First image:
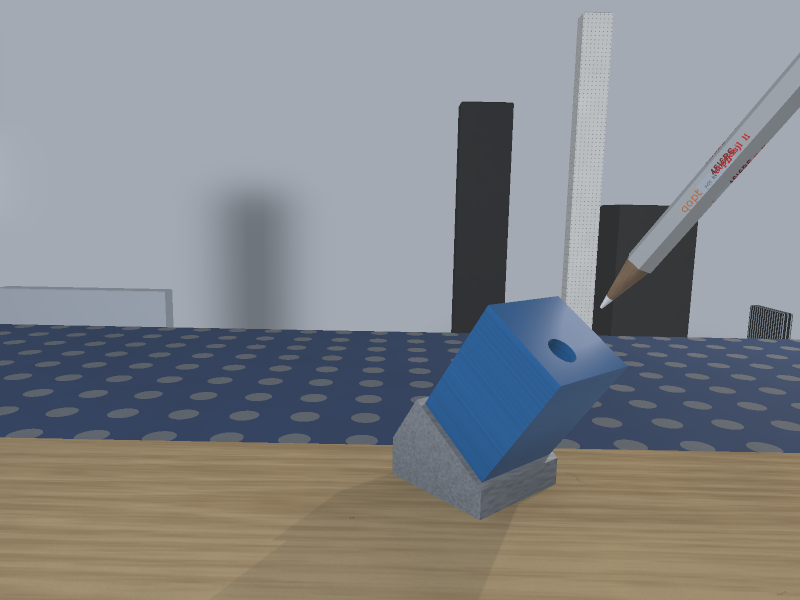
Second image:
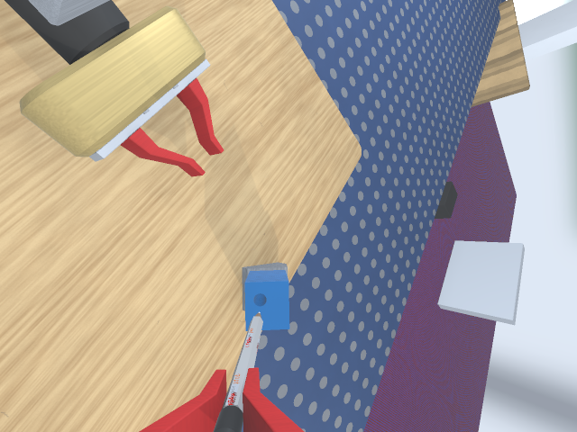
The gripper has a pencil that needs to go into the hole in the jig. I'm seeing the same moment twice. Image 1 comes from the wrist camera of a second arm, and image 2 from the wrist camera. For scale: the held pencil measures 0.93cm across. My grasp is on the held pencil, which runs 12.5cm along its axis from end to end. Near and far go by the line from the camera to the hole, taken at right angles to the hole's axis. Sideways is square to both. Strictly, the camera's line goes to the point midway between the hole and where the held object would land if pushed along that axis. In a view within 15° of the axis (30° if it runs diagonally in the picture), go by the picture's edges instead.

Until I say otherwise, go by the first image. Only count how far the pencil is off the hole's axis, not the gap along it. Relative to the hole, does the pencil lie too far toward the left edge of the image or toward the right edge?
It lies too far toward the right edge.
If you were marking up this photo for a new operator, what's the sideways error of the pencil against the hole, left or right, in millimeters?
Right, 1 mm
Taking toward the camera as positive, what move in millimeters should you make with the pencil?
4 mm
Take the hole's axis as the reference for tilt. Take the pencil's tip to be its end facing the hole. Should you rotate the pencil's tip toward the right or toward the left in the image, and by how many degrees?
Toward the right, 2.5°
